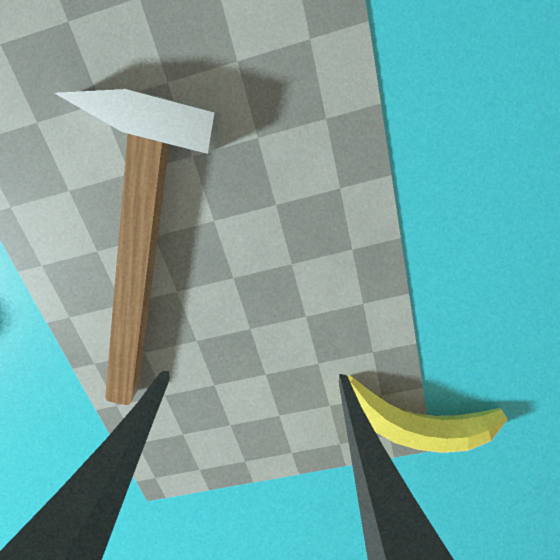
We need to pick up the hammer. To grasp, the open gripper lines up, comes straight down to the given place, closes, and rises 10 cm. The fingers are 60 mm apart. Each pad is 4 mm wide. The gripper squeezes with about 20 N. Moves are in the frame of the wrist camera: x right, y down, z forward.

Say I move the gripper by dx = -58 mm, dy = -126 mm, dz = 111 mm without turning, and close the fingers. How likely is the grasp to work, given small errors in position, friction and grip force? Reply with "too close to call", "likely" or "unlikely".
likely
